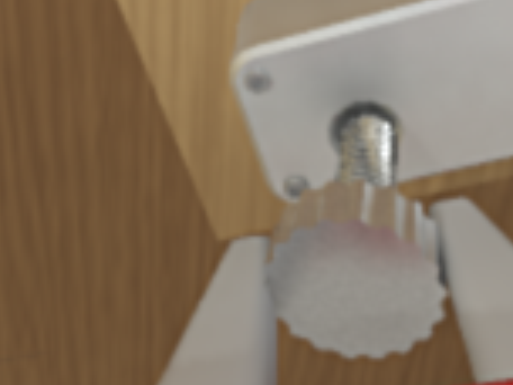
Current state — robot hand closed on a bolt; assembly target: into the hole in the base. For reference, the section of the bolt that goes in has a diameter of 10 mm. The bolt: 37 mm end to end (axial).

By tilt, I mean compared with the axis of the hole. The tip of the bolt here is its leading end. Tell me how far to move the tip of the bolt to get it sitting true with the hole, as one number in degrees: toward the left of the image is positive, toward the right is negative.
8°
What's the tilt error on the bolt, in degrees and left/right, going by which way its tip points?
8° right
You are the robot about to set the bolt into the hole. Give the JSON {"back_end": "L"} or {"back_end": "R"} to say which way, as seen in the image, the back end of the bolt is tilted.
{"back_end": "L"}
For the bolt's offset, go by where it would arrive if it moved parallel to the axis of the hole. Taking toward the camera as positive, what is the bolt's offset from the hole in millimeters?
1.4 mm
